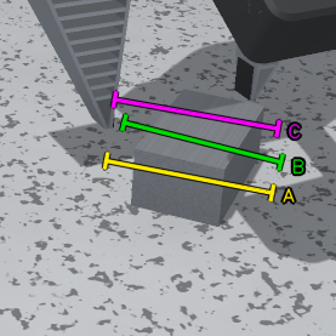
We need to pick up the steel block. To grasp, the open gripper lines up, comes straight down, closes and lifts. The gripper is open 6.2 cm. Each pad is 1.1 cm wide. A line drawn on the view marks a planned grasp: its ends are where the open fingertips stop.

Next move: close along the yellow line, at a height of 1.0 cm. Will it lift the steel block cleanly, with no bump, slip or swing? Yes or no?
Yes
